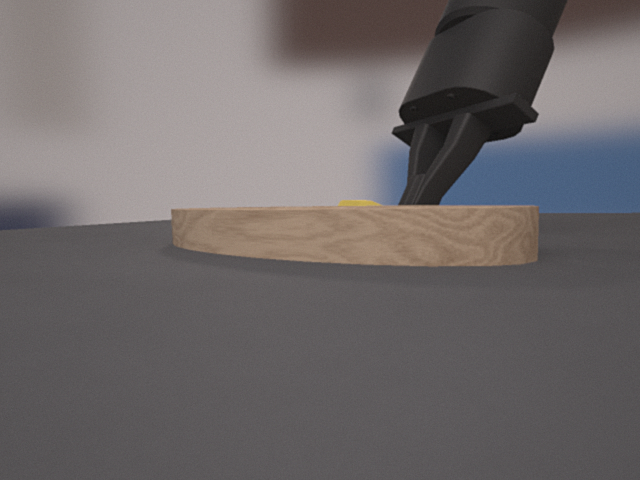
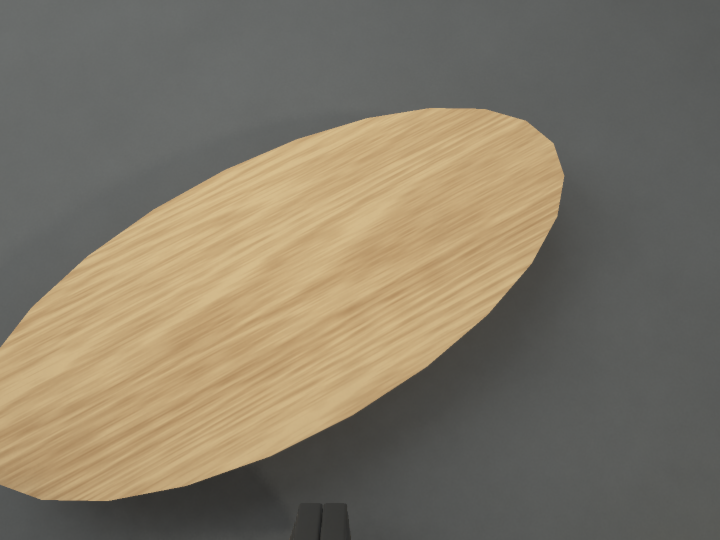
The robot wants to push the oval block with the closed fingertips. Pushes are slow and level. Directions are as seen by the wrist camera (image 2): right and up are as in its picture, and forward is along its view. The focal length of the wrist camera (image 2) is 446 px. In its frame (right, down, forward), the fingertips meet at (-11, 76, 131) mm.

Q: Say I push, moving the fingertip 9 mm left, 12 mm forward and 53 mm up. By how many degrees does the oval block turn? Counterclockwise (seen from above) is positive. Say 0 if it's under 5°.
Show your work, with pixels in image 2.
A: The push goes from (323, 528) to (297, 342).
In image 2, it goes mostly up.
The center of mass is at (289, 290).
The push's line passes through the center of mass.
Pushing up, through the center of mass, slides it with almost no turn.
Answer: 0
